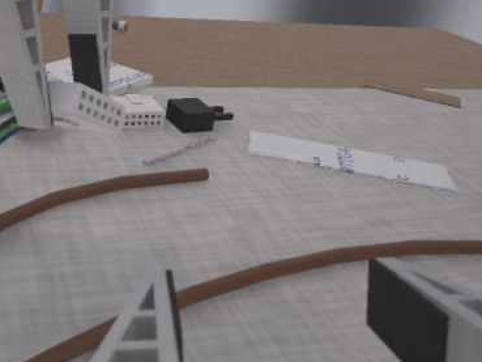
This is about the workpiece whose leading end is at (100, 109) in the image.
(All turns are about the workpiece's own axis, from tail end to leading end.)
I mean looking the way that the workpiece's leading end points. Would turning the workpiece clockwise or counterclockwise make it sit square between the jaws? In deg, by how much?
32 degrees clockwise
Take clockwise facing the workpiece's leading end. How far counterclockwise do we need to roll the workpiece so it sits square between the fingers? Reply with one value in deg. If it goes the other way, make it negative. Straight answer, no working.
32
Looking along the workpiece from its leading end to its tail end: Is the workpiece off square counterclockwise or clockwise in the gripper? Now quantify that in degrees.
32 degrees clockwise
